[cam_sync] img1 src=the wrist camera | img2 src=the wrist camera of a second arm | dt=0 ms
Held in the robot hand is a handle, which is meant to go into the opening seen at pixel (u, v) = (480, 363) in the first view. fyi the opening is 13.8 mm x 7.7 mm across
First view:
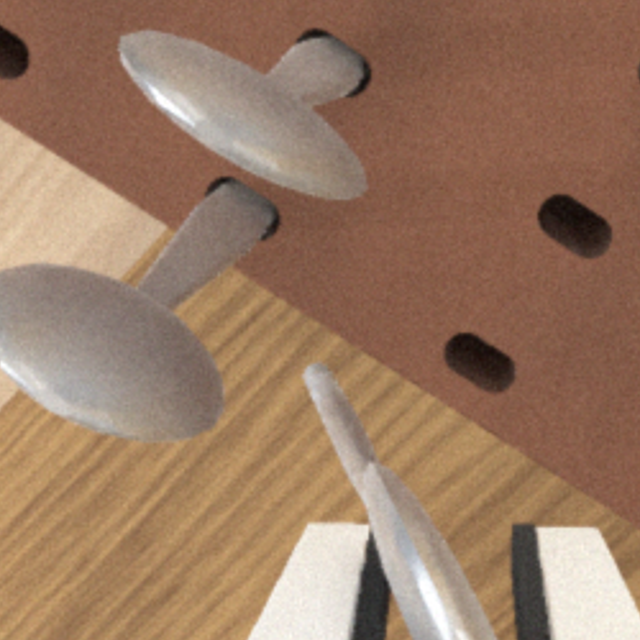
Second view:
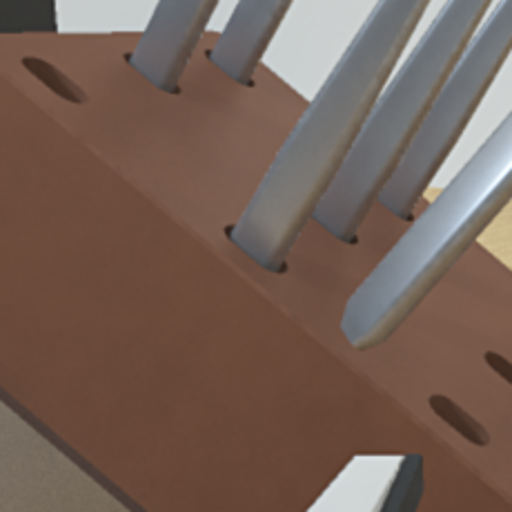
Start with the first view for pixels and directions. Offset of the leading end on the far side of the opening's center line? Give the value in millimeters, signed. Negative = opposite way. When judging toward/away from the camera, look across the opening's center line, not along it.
6.4
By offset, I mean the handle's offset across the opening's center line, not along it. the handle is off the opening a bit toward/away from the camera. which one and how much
away, 6.4 mm
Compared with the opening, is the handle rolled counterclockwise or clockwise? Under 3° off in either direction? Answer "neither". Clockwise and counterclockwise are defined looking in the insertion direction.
clockwise
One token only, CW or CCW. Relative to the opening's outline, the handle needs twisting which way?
CCW
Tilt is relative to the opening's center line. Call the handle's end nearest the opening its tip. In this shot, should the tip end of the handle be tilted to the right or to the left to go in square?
It should be tilted to the right.
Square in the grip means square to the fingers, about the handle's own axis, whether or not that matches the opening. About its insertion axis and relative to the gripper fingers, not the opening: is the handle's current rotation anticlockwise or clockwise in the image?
anticlockwise
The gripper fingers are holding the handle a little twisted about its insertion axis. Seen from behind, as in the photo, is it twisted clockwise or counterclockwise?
Counterclockwise
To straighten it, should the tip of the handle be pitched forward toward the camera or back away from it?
The tip should be pitched forward toward the camera.
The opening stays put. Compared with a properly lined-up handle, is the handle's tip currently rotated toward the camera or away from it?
The tip is rotated 8.9° away from the camera.
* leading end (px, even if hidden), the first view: [323, 389]
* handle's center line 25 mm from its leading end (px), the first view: [335, 412]
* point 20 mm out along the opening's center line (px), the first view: [481, 394]
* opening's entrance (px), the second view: [459, 420]
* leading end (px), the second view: [351, 337]
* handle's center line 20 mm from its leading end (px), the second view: [429, 248]
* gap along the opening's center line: 8.2 mm
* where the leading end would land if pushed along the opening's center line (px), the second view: [327, 373]
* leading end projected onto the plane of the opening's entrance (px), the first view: [327, 376]
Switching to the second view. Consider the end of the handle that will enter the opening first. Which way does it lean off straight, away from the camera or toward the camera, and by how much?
Toward the camera, 10.9°
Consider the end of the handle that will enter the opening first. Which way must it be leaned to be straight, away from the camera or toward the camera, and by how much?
Away from the camera, 10.9°
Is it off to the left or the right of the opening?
left
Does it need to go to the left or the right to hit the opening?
right
